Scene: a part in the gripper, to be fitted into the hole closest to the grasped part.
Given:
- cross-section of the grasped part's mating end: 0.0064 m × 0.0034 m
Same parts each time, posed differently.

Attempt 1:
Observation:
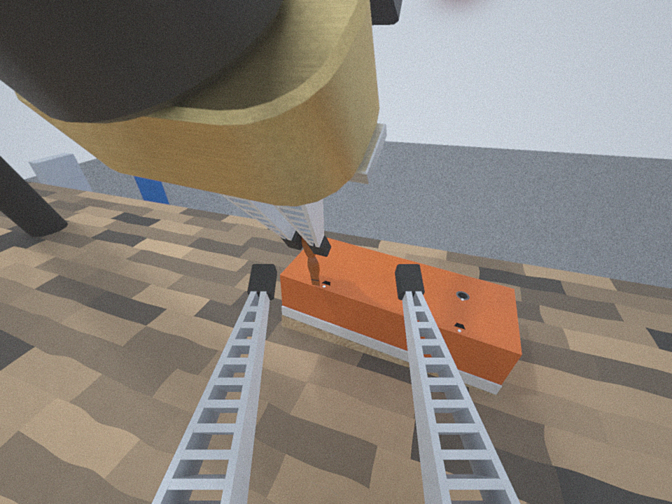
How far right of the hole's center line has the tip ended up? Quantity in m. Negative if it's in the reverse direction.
-0.0075
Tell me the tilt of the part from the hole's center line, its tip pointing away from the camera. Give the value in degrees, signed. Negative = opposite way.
-4
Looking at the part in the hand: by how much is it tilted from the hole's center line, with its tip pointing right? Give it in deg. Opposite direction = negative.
10
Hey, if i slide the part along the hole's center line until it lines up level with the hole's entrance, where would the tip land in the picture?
[316, 286]

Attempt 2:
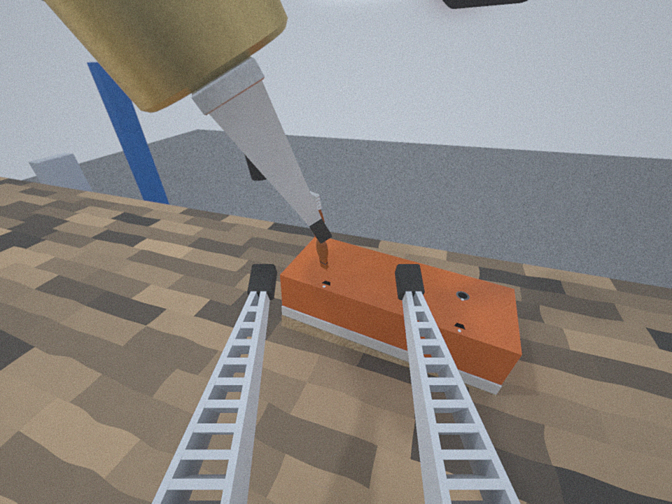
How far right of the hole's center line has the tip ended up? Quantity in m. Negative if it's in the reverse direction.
-0.0016
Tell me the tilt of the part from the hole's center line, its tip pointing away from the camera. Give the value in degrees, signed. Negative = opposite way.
-1
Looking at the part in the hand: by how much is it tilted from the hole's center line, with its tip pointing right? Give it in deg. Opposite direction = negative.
10
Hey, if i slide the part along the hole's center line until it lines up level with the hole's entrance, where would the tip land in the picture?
[324, 286]

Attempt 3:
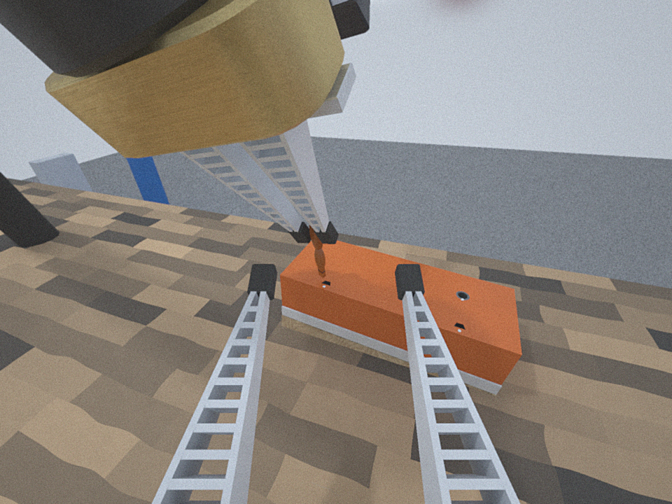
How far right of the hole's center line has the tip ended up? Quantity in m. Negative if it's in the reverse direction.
-0.0034
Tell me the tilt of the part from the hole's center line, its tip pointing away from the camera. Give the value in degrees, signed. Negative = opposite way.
-4
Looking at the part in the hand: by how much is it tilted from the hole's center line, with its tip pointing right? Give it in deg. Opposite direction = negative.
9
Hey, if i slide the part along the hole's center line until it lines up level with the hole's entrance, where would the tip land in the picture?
[322, 280]

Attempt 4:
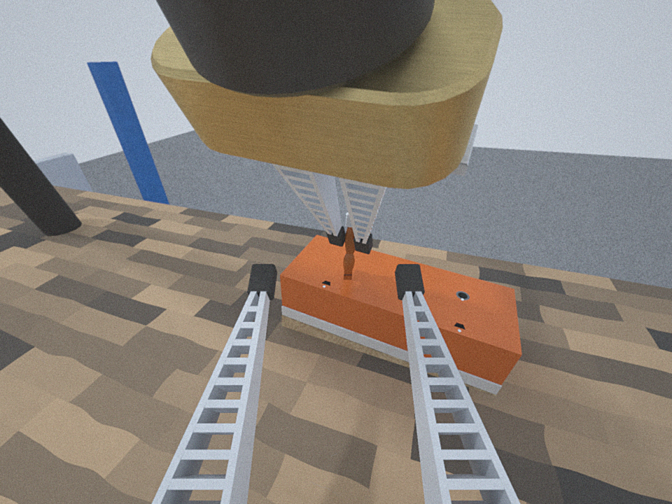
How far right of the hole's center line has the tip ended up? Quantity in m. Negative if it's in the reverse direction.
0.0155
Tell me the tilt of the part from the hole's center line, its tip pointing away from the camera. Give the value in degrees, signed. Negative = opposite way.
0
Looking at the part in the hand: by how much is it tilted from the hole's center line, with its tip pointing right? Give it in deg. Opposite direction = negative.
0
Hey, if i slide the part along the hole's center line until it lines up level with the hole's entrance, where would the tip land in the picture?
[347, 278]

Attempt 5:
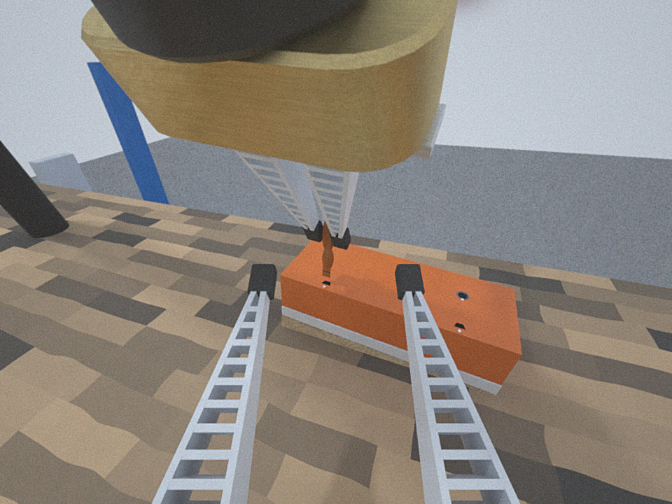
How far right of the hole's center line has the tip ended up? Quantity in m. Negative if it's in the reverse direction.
0.0000
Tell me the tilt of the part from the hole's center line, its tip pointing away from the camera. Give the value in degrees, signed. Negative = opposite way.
0
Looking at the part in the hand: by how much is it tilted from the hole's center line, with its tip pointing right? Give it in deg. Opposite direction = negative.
0
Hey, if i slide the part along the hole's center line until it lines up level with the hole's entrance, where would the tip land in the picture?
[326, 282]

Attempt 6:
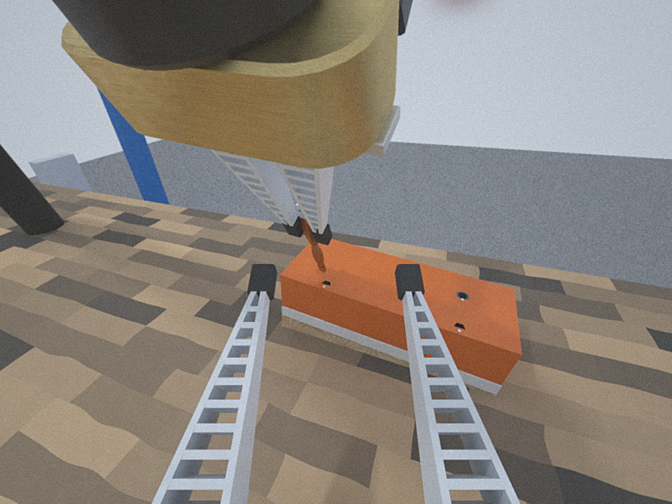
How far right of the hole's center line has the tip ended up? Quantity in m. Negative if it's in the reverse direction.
-0.0030
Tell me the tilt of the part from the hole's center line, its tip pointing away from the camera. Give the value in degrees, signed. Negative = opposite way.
-2
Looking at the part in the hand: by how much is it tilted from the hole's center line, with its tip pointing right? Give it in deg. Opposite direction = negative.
17
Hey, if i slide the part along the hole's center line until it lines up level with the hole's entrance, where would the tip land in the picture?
[323, 276]
